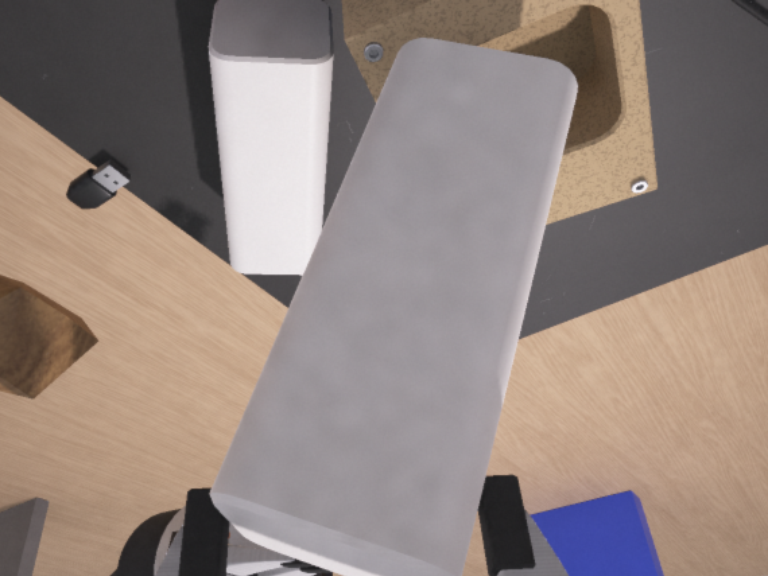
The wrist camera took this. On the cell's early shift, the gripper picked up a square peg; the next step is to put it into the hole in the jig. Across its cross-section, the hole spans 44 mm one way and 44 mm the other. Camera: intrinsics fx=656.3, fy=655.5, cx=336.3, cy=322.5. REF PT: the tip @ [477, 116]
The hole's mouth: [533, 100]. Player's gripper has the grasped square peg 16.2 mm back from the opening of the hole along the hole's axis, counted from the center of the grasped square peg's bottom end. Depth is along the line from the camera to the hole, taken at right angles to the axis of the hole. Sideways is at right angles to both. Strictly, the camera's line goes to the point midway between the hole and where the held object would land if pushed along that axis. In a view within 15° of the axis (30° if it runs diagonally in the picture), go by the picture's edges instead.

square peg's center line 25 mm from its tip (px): [452, 192]
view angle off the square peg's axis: 44°
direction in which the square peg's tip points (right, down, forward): [0.32, -0.84, 0.43]
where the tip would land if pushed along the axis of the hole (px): [467, 77]
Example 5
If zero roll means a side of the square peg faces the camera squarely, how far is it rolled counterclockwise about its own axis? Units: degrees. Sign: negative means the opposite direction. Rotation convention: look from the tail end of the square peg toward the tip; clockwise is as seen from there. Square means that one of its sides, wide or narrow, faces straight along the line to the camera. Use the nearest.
6
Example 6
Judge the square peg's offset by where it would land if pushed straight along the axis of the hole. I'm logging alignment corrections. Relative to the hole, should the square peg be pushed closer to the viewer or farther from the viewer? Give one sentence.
It should be pushed farther from the viewer.
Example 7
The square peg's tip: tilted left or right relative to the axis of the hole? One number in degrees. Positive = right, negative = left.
22
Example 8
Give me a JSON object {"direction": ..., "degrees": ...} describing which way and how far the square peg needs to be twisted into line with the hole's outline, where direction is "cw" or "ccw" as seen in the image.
{"direction": "ccw", "degrees": 23}
